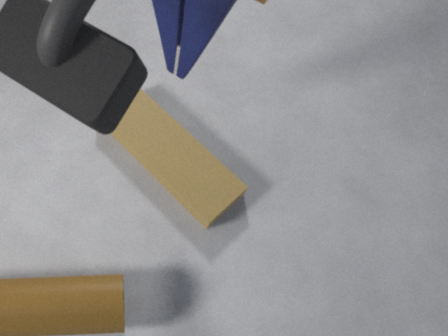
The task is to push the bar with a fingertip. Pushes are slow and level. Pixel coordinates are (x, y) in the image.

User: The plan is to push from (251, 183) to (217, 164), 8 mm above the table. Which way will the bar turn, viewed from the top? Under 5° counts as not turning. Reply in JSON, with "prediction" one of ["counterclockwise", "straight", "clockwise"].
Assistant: {"prediction": "straight"}
